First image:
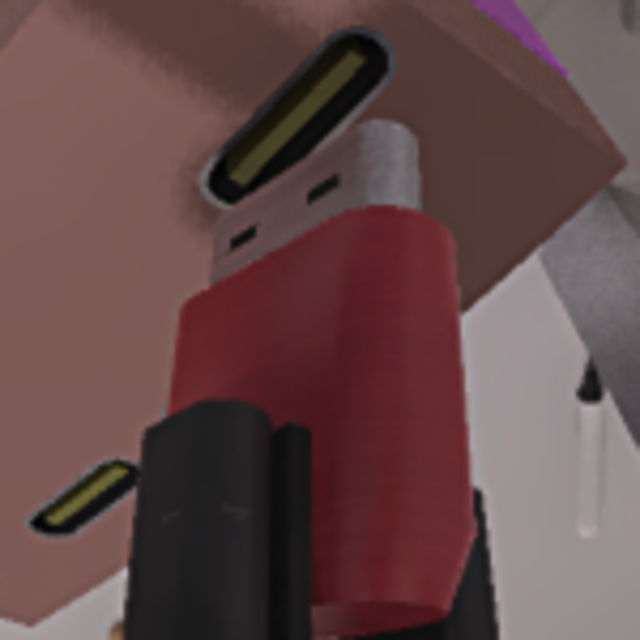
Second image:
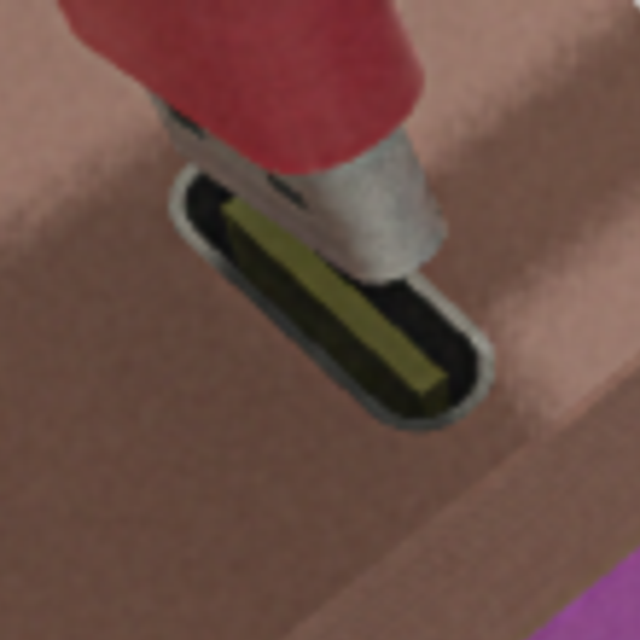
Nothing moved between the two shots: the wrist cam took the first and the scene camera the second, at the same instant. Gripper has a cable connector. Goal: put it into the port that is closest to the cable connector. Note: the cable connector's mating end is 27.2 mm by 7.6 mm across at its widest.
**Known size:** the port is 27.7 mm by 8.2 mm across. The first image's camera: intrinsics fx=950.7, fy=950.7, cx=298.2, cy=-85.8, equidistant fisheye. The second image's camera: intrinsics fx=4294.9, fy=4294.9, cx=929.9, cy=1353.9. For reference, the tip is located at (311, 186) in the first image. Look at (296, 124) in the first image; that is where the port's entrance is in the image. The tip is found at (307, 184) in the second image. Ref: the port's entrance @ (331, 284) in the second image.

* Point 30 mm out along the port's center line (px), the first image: (347, 311)
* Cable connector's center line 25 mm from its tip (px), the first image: (304, 402)
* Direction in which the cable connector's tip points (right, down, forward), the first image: [0.03, -0.59, 0.81]
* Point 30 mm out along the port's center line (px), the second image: (264, 13)
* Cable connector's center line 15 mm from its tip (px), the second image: (228, 13)
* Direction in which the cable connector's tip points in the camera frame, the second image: [0.23, 0.52, 0.82]
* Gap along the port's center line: 11.5 mm
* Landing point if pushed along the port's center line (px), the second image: (332, 281)
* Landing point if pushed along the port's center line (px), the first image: (294, 124)

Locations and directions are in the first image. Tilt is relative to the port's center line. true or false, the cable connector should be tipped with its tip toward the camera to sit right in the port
false

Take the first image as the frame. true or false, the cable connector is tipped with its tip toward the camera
true

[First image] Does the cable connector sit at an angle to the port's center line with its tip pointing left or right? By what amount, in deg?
Right, 13°

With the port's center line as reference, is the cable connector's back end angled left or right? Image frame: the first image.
Left

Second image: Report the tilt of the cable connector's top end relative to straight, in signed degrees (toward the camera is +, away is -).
-15°

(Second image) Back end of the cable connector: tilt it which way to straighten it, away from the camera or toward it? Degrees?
Toward the camera, 15°
